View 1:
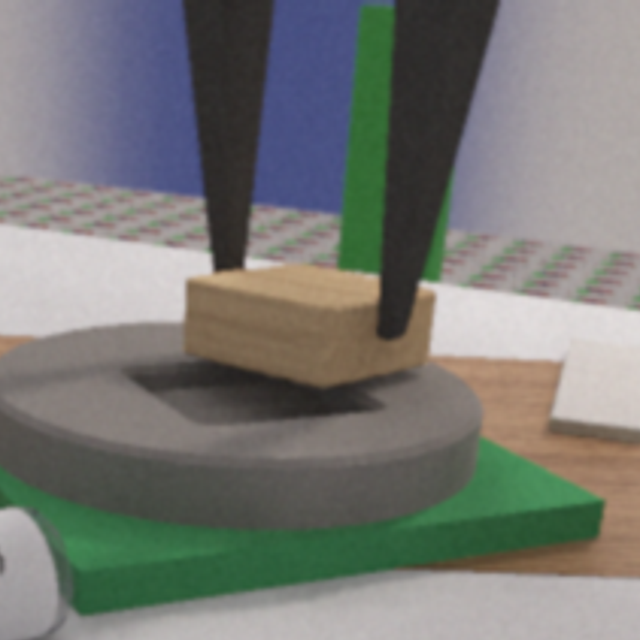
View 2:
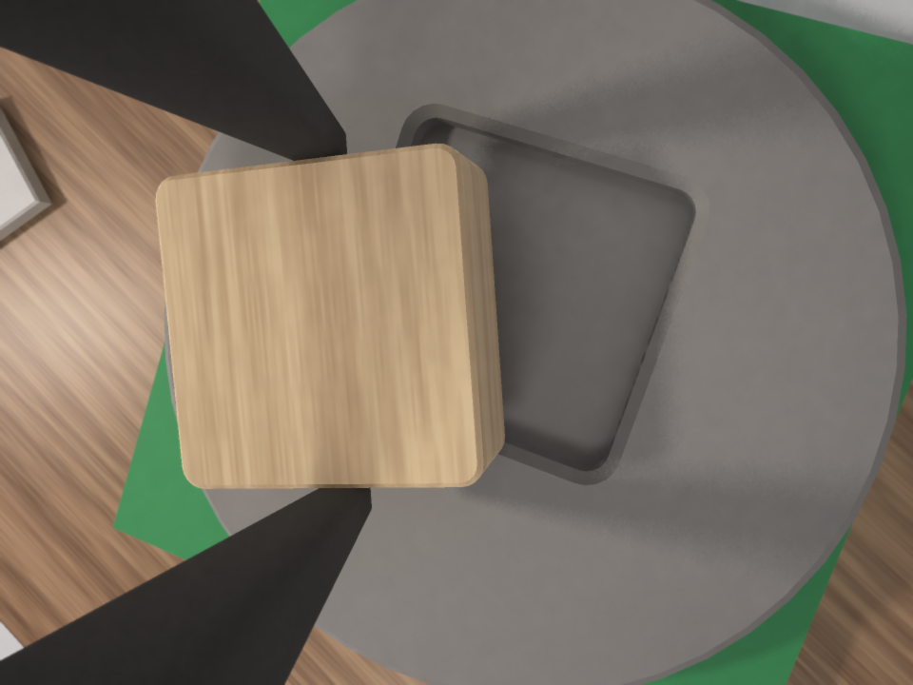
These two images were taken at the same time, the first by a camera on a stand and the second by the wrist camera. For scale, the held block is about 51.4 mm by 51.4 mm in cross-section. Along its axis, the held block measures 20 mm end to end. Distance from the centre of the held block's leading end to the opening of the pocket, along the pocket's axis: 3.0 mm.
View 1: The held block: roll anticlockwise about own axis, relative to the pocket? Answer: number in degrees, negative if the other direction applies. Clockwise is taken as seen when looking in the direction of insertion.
22
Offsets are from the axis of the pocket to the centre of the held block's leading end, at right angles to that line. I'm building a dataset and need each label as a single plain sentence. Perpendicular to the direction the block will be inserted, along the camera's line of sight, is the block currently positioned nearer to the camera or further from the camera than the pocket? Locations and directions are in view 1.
It is positioned further from the camera.
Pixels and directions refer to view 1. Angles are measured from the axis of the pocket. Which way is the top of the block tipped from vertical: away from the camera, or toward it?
away
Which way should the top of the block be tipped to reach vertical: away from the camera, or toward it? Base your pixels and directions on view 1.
toward
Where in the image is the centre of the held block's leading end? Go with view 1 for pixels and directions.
(306, 358)
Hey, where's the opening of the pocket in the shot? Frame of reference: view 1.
(250, 388)
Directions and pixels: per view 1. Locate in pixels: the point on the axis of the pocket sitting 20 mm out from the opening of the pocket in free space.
(255, 312)
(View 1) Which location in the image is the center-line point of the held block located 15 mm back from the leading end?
(310, 303)
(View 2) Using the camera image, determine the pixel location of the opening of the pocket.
(508, 293)
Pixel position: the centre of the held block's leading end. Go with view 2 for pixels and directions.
(358, 319)
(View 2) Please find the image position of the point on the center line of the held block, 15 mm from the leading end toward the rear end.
(325, 324)
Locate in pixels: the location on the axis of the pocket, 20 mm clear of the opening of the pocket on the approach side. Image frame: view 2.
(490, 292)
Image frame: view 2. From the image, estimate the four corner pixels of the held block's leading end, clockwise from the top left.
(223, 195), (482, 166), (502, 451), (248, 456)
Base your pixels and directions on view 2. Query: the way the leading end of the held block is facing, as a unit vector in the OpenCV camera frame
[0.23, -0.09, 0.97]
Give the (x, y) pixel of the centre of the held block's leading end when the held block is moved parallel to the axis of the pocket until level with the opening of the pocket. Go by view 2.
(364, 319)
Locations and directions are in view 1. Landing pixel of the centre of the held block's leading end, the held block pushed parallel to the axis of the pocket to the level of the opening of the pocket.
(305, 369)
